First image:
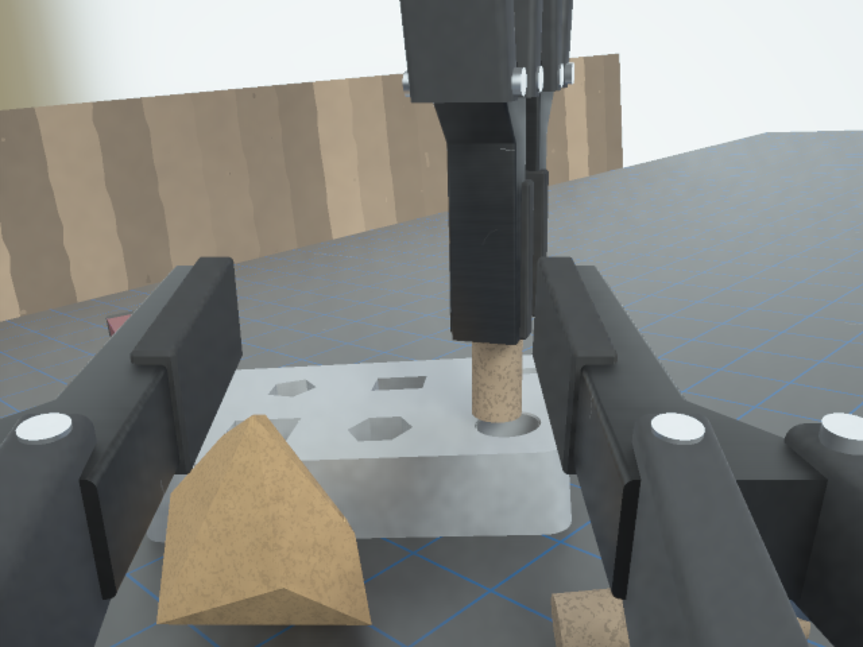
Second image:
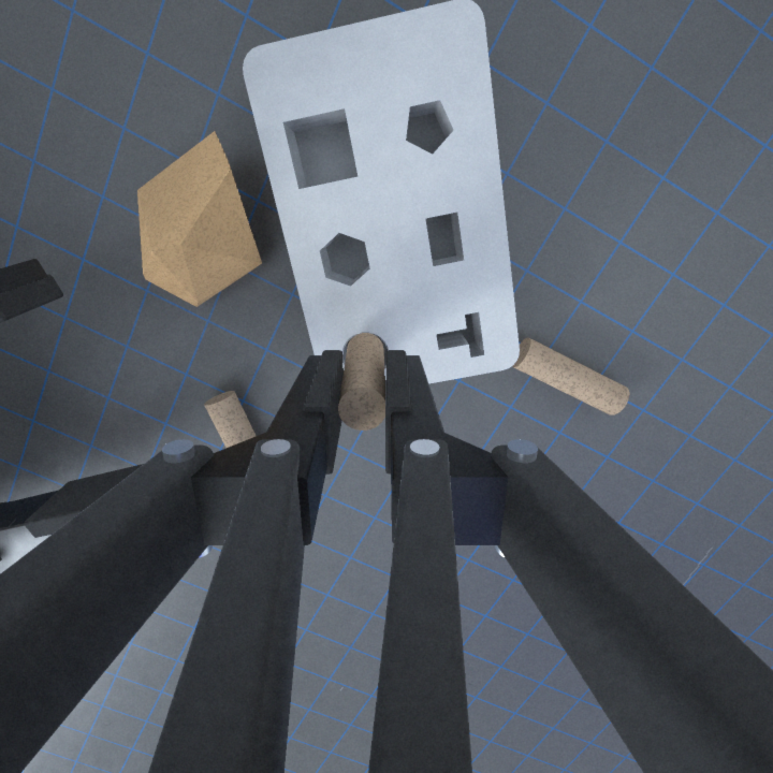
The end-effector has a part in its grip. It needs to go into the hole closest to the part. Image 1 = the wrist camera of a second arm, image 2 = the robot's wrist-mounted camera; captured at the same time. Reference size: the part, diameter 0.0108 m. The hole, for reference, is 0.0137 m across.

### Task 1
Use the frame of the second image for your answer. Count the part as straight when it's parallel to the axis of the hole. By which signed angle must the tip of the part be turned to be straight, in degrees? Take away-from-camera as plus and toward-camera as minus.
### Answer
+4°
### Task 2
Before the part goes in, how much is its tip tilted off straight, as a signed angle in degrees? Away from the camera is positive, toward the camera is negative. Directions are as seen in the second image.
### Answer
-4°
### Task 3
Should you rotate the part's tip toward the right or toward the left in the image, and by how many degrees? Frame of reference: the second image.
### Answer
Toward the right, 2°
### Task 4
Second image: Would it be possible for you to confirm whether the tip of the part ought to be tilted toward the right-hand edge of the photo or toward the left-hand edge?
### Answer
It ought to be tilted toward the right-hand edge.
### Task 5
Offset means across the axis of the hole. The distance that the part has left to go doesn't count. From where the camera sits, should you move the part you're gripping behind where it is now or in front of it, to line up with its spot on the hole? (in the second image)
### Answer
Behind
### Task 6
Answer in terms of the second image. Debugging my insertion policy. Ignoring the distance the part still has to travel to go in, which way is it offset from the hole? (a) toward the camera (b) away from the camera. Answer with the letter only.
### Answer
a
